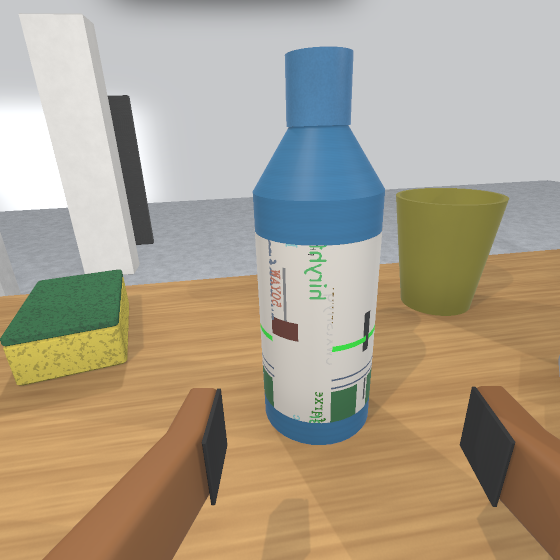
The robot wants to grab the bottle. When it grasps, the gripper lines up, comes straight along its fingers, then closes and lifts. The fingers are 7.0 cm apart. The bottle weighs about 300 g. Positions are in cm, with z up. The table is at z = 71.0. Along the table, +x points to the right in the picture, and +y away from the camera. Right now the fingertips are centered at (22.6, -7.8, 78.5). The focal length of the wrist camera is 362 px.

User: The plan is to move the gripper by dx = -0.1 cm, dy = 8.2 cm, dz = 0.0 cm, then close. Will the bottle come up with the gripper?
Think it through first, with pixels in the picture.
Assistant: Open fingertips: (246, 299) and (385, 296)
Their height above the table: 7.5 cm
Way in: clear.
The fingers overlap it by 2.2 cm from their tips.
Width at the pads: 5.7 cm
Once gripped, the pads press on it about 15° from head-on.
Weight: about 300 g
Center of mass: (316, 290)
The pads can hold that.
Answer: Yes
